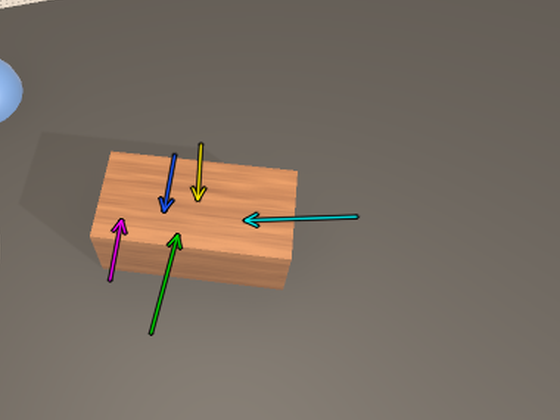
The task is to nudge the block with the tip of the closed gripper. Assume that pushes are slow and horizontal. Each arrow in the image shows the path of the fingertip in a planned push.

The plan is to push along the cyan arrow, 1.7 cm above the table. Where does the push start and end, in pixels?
From [356, 216] to [245, 220]

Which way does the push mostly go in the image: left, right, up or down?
left

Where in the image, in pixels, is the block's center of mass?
[197, 221]

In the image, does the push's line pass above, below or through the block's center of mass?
Through it

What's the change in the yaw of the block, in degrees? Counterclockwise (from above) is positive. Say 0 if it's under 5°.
0
